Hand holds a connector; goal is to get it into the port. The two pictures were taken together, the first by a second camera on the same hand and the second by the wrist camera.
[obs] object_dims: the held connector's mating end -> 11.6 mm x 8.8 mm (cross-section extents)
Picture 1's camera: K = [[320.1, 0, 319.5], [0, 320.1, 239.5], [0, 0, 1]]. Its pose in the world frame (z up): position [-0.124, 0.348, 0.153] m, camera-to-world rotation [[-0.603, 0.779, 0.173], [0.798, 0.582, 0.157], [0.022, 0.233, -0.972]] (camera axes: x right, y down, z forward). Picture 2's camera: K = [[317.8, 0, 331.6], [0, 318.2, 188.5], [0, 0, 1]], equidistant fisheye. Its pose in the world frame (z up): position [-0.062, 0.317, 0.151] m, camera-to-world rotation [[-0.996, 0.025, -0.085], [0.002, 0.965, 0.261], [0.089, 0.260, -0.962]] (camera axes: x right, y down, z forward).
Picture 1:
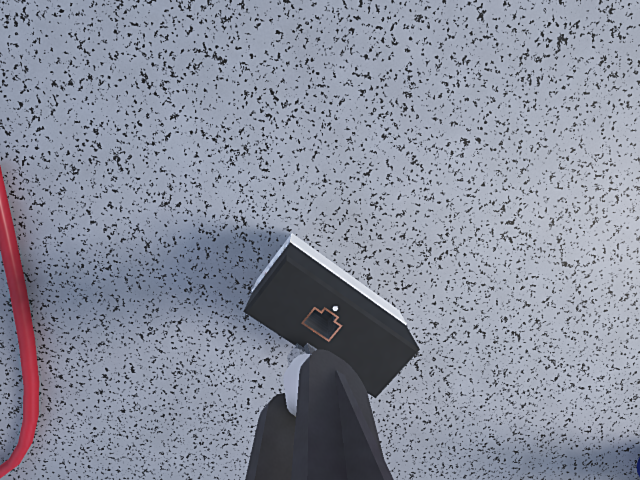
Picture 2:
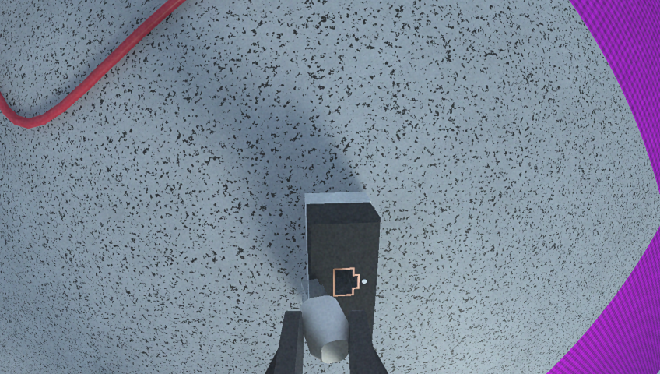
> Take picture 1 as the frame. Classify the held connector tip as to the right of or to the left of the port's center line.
left
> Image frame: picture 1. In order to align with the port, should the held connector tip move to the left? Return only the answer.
no
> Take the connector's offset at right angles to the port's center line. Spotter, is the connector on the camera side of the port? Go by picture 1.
No
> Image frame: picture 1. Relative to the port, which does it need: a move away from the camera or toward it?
toward
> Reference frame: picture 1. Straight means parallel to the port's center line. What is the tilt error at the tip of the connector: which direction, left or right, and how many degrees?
Left, 9°
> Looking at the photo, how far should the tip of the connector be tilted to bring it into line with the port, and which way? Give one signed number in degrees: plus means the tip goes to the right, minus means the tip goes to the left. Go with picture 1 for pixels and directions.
9°
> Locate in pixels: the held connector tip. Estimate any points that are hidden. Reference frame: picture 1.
x=303, y=357
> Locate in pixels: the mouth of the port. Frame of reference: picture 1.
x=321, y=324
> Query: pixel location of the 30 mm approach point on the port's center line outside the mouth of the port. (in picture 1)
x=324, y=372
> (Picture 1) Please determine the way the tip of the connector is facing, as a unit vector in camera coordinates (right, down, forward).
[-0.18, -0.10, 0.98]
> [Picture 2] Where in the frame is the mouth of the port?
x=343, y=282
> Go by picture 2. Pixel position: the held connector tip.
x=309, y=291
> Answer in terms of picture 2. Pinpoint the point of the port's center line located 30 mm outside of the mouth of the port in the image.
x=354, y=328
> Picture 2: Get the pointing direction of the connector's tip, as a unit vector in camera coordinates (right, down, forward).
[-0.29, -0.30, 0.91]
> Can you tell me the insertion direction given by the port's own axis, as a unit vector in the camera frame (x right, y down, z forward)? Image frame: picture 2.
[-0.09, -0.26, 0.96]
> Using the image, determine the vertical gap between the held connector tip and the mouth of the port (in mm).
3
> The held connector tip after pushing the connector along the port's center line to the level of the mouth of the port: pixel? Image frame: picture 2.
x=309, y=287
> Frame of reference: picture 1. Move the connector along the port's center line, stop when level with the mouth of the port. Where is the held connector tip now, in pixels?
x=303, y=353
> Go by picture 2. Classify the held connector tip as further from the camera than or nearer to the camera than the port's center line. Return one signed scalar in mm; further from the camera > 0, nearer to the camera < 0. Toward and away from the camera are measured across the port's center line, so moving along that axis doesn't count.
0
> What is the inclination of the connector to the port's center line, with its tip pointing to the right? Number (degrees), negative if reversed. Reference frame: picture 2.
-11
